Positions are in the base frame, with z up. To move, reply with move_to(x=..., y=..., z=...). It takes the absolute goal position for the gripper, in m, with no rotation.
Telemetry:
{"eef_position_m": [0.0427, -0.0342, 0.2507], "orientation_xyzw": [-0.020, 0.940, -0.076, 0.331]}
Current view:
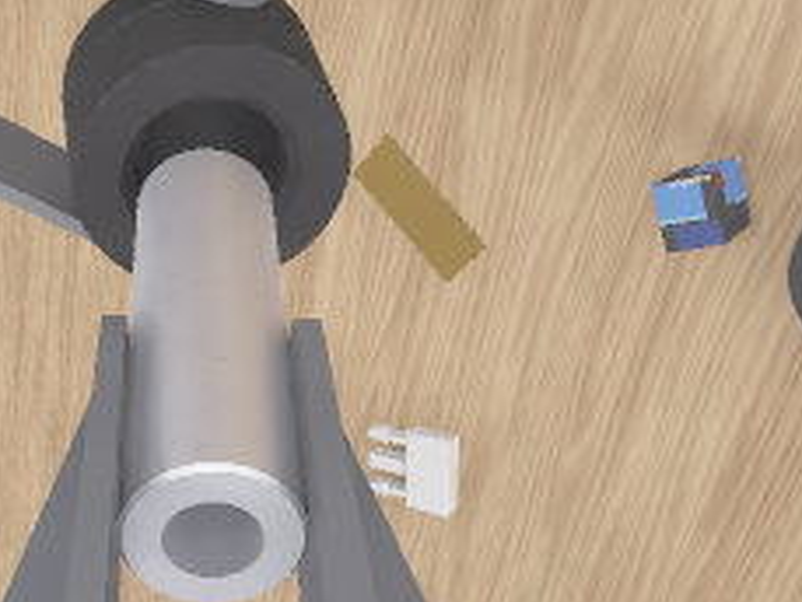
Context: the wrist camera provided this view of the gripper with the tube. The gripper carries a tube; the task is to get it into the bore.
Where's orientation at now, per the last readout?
[-0.020, 0.940, -0.076, 0.331]
